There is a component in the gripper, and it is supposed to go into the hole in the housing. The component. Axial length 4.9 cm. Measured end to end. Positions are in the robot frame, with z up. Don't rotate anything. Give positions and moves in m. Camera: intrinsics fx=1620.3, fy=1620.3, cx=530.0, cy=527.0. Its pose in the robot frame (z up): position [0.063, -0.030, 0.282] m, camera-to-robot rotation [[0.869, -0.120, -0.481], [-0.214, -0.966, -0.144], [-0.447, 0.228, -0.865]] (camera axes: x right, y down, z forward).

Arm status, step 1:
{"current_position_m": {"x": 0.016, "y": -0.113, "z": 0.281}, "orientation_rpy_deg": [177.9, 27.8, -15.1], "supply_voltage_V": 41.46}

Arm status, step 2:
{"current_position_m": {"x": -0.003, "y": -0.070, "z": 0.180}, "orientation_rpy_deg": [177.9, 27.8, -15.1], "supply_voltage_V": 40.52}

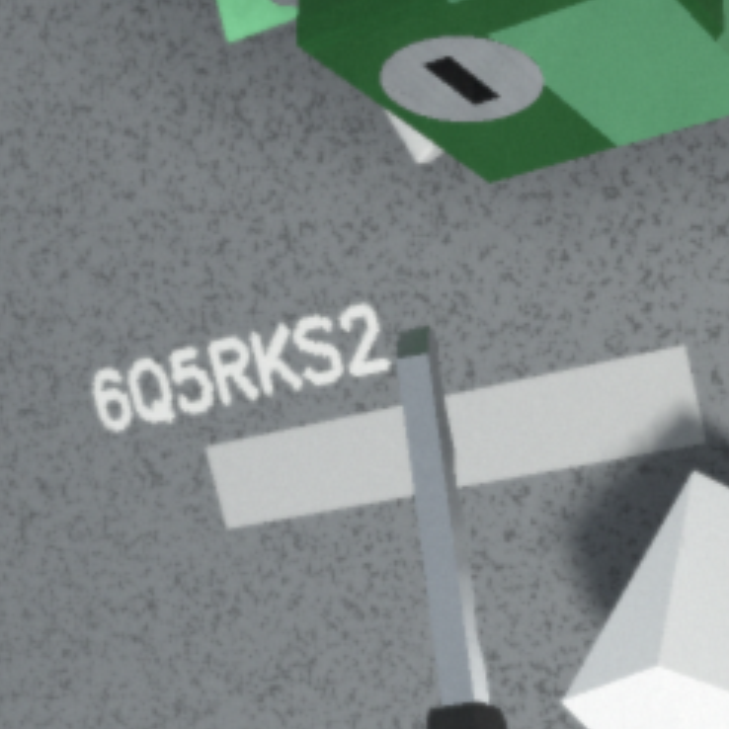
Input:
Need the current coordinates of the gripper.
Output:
{"x": -0.003, "y": -0.070, "z": 0.180}

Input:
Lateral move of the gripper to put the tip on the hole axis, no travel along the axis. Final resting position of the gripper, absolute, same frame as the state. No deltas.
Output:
{"x": 0.000, "y": -0.070, "z": 0.179}

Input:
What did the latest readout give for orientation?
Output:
[177.9, 27.8, -15.1]
